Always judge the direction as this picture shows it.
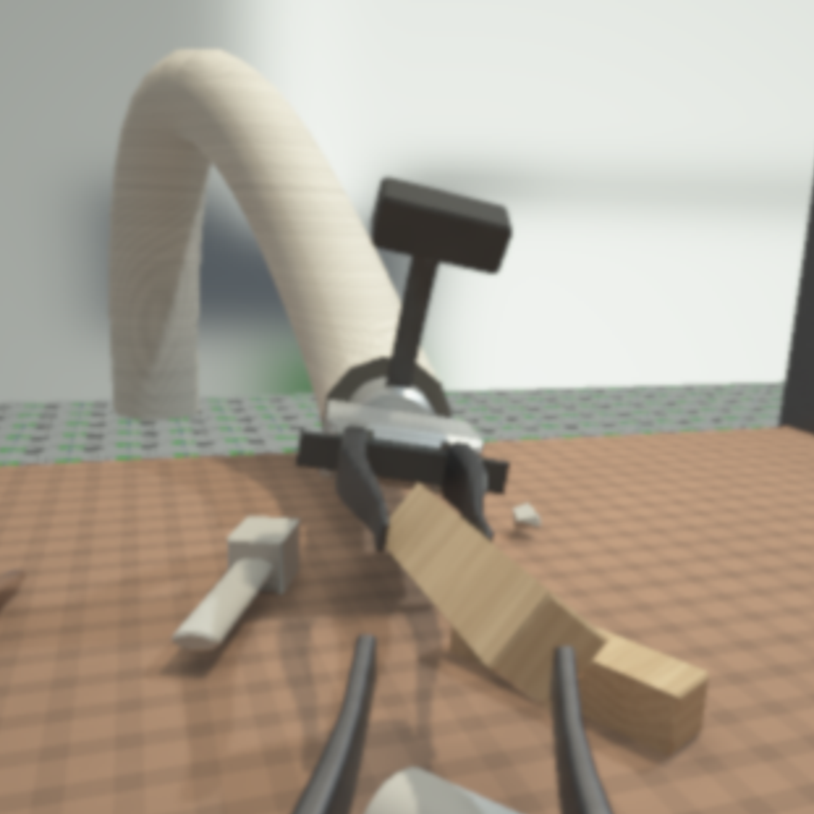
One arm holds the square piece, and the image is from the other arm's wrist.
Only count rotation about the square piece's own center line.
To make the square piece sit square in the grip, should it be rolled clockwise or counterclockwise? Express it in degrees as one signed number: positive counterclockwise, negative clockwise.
31.6

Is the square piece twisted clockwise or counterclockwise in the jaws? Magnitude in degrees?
31.6° clockwise
